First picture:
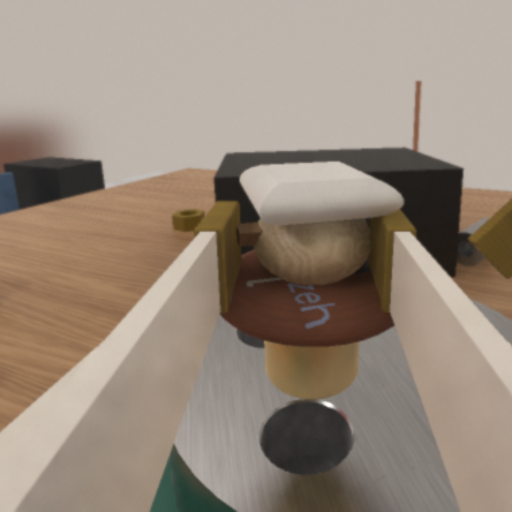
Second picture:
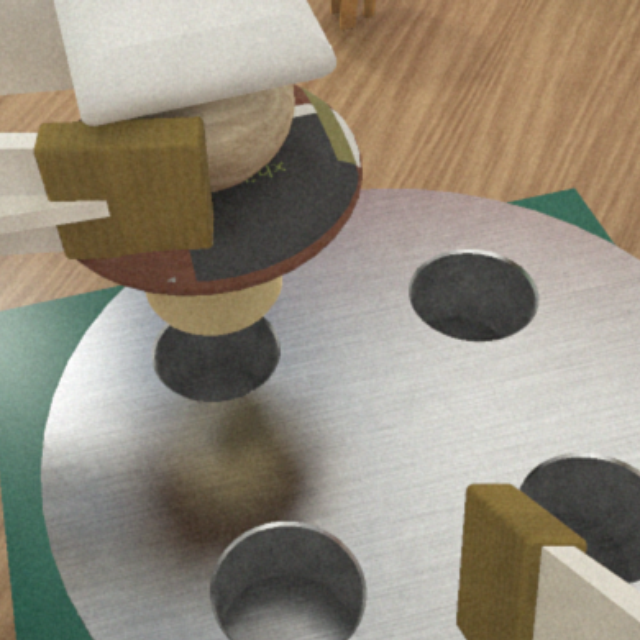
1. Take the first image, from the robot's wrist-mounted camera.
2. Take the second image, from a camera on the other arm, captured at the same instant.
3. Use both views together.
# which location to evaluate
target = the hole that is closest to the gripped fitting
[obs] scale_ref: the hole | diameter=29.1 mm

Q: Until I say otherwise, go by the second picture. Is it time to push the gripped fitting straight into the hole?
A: Not yet. Shift the gripped fitting 1.1 mm to the left and 2.1 mm away from the viewer. Then guide it straight in.
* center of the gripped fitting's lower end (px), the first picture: (311, 367)
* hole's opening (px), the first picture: (306, 432)
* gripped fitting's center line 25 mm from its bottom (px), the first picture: (312, 294)
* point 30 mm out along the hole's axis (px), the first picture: (305, 350)
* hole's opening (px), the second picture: (215, 350)
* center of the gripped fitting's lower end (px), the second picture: (214, 285)
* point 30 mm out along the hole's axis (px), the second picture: (205, 253)
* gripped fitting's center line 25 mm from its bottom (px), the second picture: (203, 189)
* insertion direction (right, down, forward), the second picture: [0.07, 0.54, 0.84]
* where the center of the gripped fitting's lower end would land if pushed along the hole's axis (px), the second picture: (221, 356)
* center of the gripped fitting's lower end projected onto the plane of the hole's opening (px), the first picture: (312, 429)

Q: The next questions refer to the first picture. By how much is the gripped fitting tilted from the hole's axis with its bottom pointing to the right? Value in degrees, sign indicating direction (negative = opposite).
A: -0.9
